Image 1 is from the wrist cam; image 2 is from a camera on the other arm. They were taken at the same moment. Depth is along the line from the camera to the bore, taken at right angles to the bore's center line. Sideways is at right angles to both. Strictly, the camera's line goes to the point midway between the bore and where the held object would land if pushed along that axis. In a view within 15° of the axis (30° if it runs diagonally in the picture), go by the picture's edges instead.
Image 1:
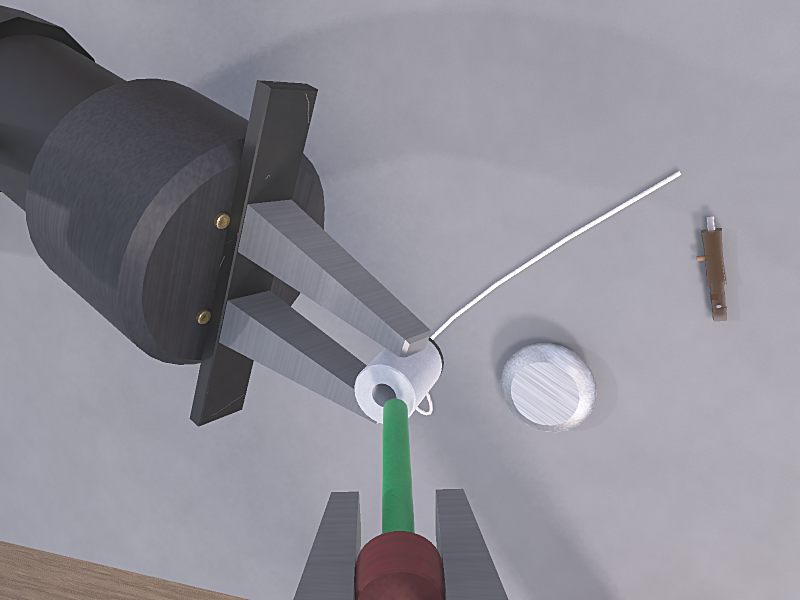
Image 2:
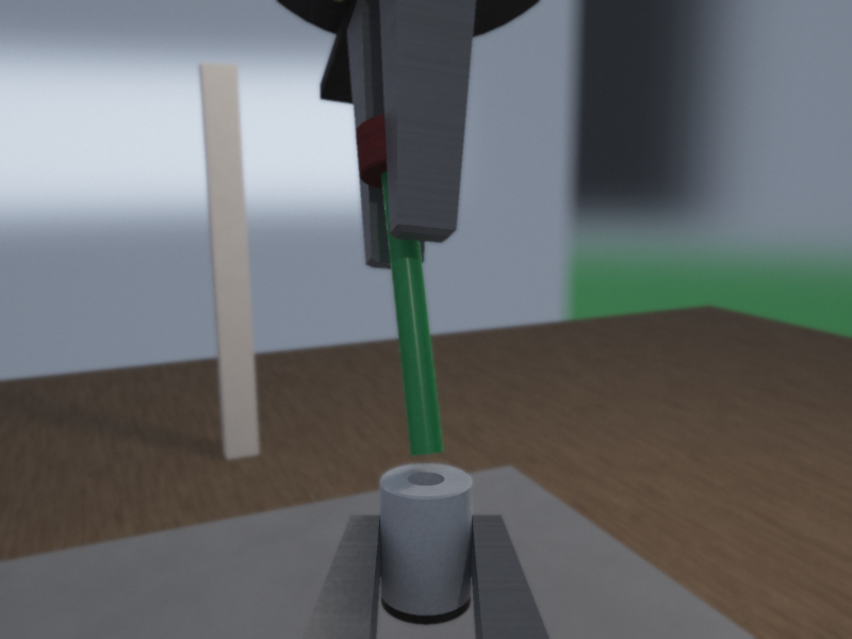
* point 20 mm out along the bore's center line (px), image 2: (425, 375)
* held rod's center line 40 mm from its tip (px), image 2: (405, 256)
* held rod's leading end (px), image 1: (395, 409)
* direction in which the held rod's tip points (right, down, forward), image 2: [0.11, 0.97, -0.20]
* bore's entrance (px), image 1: (384, 395)

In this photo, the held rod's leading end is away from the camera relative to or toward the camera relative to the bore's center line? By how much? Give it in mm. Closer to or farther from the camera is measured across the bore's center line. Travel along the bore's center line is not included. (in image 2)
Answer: away, 4.7 mm

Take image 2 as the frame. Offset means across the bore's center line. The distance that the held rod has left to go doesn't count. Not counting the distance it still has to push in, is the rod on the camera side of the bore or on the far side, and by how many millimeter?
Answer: On the far side, 4.7 mm.
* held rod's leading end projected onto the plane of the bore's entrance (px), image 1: (399, 404)

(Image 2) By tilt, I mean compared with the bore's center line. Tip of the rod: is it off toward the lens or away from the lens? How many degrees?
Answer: Toward the lens, 21°

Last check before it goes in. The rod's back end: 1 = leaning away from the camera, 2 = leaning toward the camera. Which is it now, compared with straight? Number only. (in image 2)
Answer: 1
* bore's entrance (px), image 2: (425, 478)
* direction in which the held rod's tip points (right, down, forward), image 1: [-0.02, -0.35, 0.94]
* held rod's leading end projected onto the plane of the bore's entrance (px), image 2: (427, 469)
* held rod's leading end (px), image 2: (427, 454)
